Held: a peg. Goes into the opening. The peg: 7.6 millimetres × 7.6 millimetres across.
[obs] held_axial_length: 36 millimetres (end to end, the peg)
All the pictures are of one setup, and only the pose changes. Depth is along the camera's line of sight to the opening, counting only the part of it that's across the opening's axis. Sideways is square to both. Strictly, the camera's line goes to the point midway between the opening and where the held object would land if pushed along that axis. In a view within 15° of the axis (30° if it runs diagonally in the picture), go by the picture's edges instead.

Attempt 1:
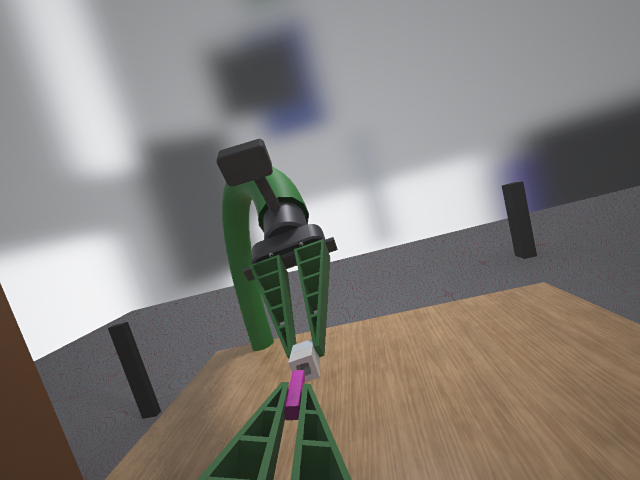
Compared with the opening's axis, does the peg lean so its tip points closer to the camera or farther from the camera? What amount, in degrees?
1° closer

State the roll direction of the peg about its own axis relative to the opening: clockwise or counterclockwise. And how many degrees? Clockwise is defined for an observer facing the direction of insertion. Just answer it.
15° clockwise

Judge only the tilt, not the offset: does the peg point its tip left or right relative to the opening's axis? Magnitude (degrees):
0°

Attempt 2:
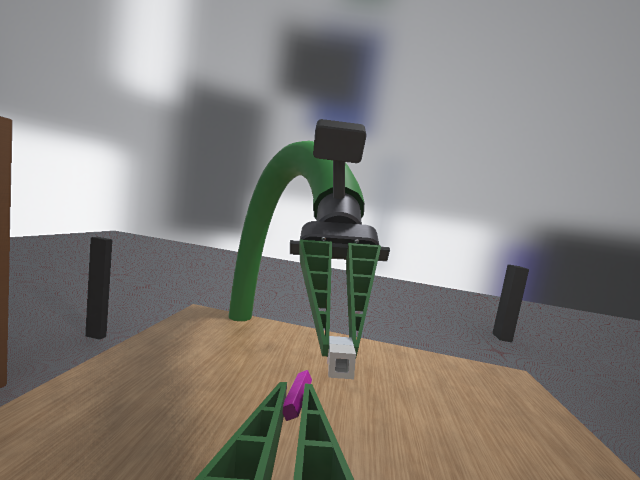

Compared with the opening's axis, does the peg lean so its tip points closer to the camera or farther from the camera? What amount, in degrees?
0°

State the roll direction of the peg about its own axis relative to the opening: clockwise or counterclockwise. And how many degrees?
29° counterclockwise

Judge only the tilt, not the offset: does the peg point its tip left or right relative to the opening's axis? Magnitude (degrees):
9° right

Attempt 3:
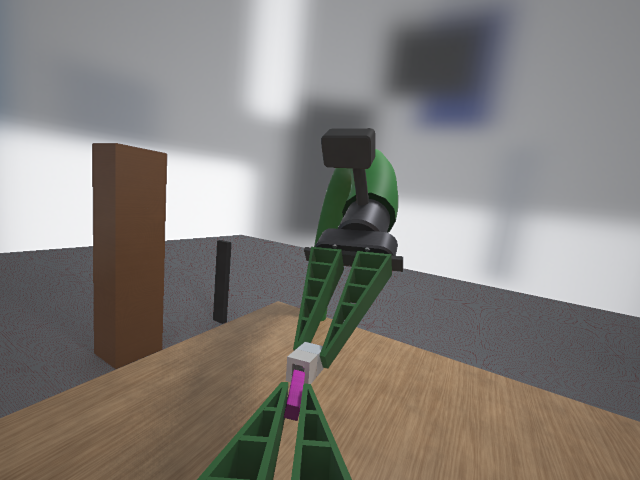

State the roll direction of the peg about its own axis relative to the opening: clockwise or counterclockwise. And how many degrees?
10° clockwise

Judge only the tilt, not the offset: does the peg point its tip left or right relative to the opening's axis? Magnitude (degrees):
16° left

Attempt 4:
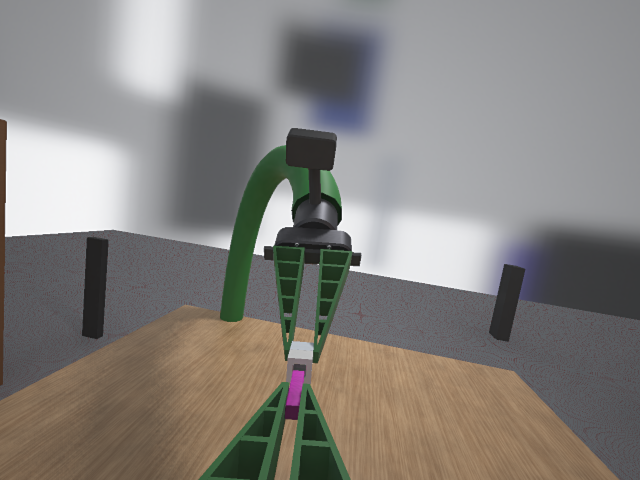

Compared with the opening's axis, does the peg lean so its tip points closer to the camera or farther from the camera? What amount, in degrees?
0°

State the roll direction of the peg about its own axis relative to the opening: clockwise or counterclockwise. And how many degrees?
0°

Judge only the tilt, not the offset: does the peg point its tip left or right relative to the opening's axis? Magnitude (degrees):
0°

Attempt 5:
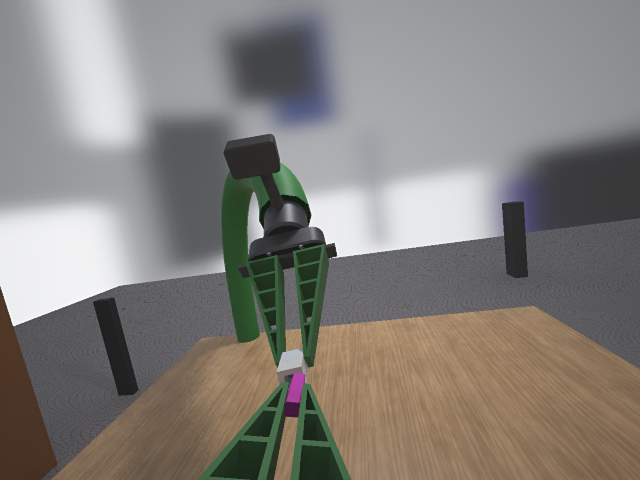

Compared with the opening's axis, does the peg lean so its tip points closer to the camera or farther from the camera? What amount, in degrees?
6° farther

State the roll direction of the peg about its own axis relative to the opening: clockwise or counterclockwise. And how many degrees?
17° clockwise

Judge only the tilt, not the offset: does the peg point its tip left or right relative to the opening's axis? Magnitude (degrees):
2° right

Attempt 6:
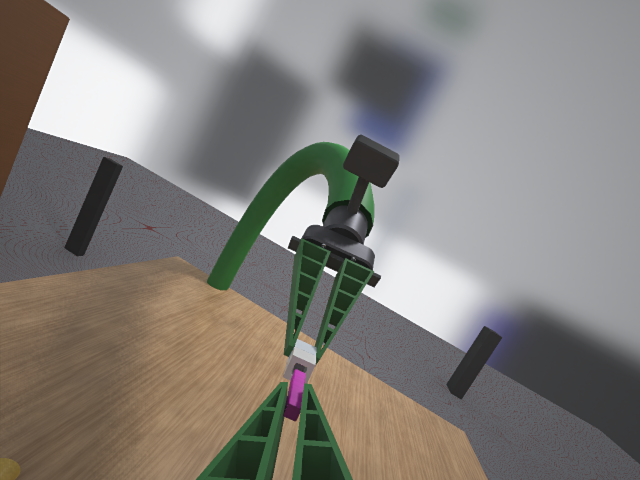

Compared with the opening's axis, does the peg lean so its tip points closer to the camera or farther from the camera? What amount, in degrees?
0°

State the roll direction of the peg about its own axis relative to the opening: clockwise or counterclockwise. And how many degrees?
0°

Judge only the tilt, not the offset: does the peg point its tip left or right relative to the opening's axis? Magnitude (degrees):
0°

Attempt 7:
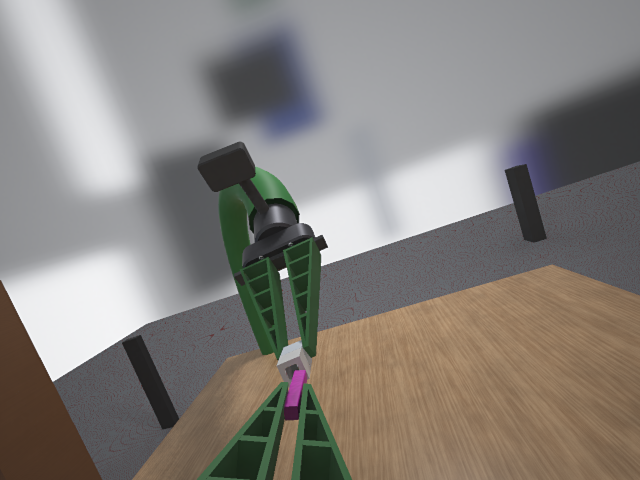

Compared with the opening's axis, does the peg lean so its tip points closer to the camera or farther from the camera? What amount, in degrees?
1° closer

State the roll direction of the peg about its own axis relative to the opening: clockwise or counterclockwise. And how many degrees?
18° clockwise

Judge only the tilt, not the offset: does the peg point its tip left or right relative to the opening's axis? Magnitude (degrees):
2° right

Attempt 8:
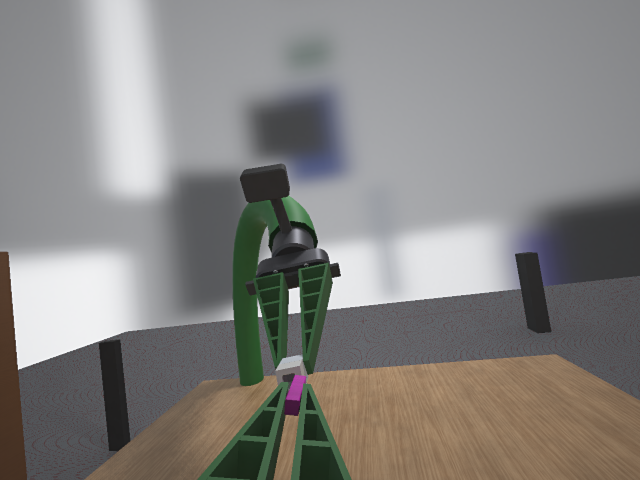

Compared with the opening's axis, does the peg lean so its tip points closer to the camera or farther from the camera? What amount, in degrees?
0°

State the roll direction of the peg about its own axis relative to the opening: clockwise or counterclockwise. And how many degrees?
16° clockwise

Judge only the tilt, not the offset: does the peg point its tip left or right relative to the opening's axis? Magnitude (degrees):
0°
